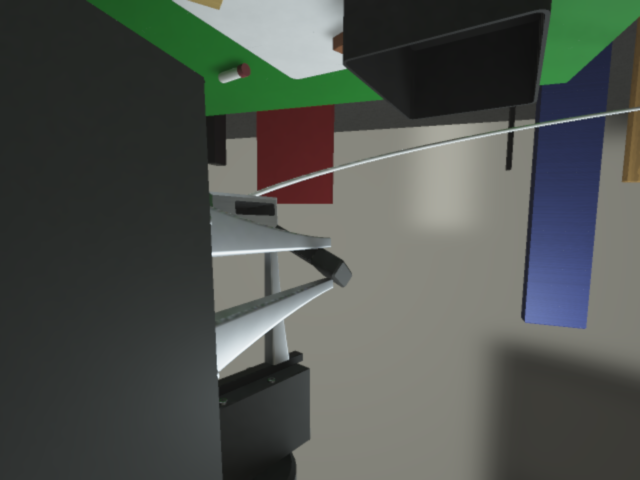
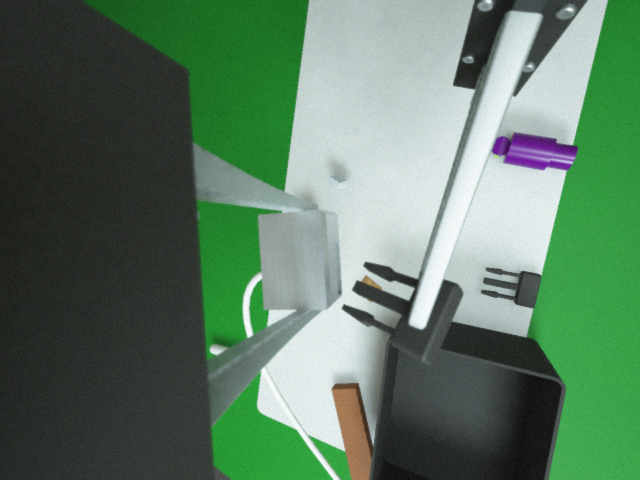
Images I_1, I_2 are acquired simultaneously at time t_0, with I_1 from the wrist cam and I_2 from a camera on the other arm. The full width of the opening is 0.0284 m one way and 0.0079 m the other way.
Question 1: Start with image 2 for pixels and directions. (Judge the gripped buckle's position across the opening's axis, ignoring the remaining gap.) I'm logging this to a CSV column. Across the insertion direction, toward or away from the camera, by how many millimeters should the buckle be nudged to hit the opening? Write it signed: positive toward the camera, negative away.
-16.6

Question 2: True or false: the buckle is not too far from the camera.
True

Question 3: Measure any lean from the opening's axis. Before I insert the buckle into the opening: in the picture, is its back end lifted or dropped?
Dropped

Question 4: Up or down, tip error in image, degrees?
Up 18°

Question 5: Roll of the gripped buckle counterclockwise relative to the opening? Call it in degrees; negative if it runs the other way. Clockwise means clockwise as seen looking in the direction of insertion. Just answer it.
-27

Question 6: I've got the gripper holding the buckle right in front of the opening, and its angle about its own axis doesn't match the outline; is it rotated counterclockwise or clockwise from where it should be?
It's rotated 27° clockwise from where it should be.

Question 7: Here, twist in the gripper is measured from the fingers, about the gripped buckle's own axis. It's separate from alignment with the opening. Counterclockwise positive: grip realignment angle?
+22°

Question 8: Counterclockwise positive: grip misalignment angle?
-22°

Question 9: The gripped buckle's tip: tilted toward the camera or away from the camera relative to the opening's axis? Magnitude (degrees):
30° away

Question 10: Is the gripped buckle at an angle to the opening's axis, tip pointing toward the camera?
No
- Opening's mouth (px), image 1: (256, 208)
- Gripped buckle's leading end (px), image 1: (281, 237)
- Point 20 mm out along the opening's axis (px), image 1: (278, 204)
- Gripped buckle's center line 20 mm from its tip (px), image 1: (308, 253)
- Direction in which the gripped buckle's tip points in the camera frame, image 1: [-0.80, -0.47, 0.38]
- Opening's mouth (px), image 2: (338, 267)
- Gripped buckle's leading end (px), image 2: (357, 287)
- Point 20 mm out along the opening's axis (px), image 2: (376, 266)
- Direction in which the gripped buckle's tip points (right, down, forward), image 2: [-0.66, -0.21, 0.72]
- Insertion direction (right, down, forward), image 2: [-0.96, 0.06, 0.28]
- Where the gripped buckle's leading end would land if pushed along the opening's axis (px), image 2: (330, 287)
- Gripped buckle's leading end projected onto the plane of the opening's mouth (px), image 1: (268, 238)
